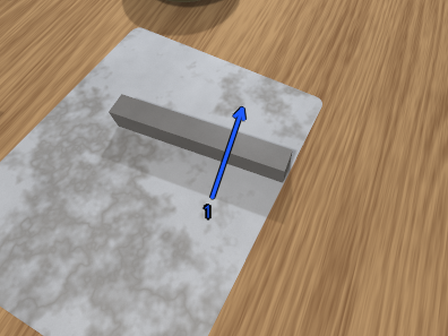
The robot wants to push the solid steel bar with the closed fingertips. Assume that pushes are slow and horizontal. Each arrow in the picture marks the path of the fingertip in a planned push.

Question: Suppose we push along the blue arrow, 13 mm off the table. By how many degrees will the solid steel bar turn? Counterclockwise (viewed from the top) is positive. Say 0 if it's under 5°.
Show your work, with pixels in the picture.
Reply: The push goes from [212, 197] to [242, 109].
In the picture, it goes mostly up.
The center of mass is at [200, 137].
The push's line passes right of the center of mass.
Pushing up, right of the center of mass, turns it counterclockwise.
Answer: 39
